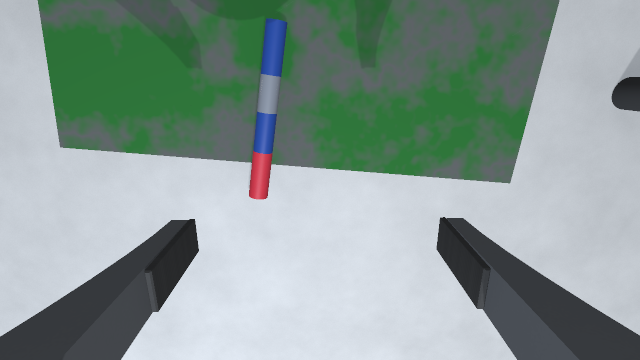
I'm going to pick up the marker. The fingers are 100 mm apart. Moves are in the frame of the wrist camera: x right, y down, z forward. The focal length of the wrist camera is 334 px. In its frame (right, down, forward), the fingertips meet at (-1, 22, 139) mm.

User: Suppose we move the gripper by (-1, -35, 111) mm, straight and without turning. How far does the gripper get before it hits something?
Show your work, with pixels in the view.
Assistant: Path of the gripper's tip: (317, 234) to (317, 163)
Height above the table: 155 mm to 38 mm
Nothing is in the way.
Answer: All the way
